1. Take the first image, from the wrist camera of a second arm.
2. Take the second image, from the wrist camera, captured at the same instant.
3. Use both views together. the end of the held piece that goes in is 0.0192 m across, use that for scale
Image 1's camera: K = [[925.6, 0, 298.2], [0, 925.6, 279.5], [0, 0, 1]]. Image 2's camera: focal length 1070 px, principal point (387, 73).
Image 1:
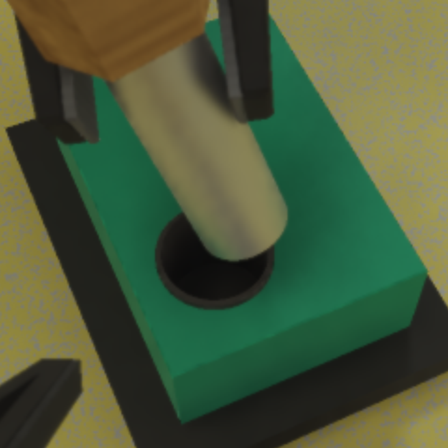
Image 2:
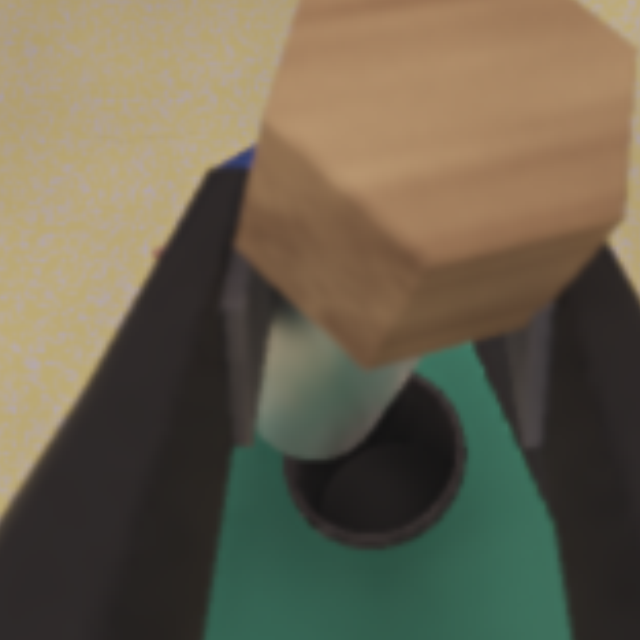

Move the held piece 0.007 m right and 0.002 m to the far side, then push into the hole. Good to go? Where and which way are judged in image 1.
Not yet. That move goes the wrong way. Swing the held piece's upper end 18° right and 9° to the near side, pivoting on its tip. Move the held piece 0.007 m left and 0.002 m to the far side. Then guide it straight in.
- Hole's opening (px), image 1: (214, 252)
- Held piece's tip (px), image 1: (243, 222)
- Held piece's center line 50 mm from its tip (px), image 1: (146, 41)
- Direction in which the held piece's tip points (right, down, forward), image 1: [0.28, 0.56, 0.78]
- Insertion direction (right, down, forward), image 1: [-0.04, 0.47, 0.88]
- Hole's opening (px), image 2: (373, 448)
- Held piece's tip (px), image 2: (313, 387)
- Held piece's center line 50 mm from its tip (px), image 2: (386, 236)
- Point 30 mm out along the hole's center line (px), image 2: (345, 348)
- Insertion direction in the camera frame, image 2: [0.11, 0.67, 0.73]
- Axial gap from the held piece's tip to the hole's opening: 0.015 m
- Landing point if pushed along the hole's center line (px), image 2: (329, 435)
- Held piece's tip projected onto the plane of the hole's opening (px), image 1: (244, 258)

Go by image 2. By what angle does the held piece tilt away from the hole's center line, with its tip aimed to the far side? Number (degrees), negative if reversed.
14

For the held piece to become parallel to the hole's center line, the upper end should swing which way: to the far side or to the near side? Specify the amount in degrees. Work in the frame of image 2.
Far side, 14°

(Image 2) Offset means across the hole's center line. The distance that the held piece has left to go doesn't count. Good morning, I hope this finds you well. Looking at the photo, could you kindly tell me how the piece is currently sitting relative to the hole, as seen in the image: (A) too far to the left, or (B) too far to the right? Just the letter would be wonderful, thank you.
A

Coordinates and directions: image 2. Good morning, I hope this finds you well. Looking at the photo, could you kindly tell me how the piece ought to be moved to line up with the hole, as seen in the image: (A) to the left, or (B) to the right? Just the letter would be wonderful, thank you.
B
